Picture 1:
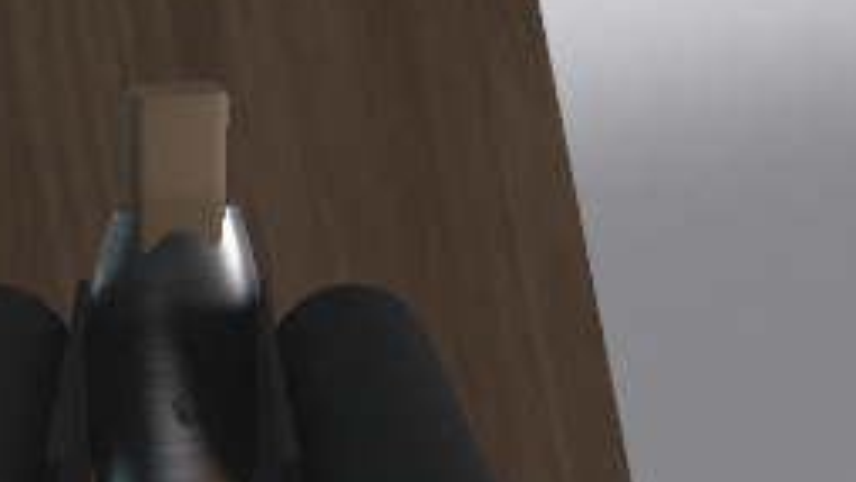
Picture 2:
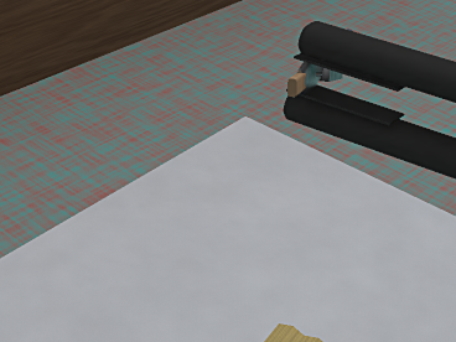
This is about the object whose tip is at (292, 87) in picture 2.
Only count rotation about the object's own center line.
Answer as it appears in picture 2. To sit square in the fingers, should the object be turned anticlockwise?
no
